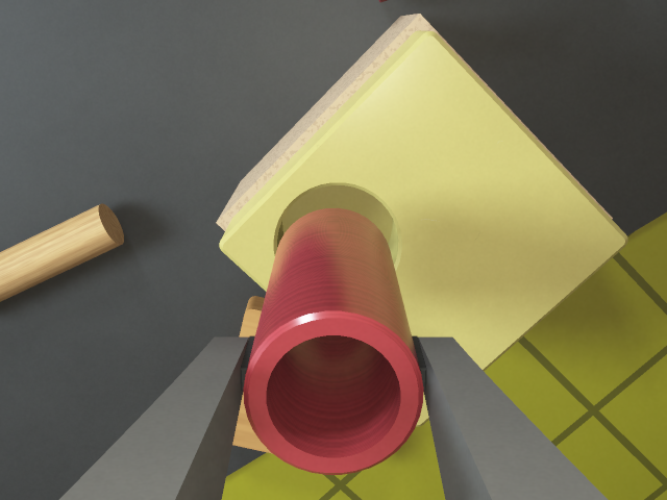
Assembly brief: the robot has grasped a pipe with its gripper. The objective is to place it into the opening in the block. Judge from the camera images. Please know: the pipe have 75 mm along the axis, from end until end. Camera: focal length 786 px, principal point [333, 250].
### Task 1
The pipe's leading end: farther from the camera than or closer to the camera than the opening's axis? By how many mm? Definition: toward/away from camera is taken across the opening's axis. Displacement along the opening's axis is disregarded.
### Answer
0.0 mm

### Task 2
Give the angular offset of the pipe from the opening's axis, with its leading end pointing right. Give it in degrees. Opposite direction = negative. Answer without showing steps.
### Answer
0.0

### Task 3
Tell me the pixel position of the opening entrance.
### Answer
[337, 245]

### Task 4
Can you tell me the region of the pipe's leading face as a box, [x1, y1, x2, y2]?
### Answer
[275, 208, 391, 318]

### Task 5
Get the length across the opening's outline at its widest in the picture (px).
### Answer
121 px

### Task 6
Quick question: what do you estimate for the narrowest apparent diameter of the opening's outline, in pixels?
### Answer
116 px

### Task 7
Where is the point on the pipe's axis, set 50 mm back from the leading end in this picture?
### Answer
[333, 339]

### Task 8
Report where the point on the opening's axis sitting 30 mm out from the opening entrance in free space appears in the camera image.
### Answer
[338, 279]

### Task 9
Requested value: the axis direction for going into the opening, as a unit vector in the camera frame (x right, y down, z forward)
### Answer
[0.00, -0.28, 0.96]

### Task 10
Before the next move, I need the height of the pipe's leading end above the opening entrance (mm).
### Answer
18.0 mm

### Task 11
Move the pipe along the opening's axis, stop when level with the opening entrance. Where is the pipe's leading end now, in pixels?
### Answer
[333, 245]

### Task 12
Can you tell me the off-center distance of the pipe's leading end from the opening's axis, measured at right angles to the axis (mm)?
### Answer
1.2 mm

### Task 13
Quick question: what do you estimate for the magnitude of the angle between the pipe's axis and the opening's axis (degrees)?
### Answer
0.0°
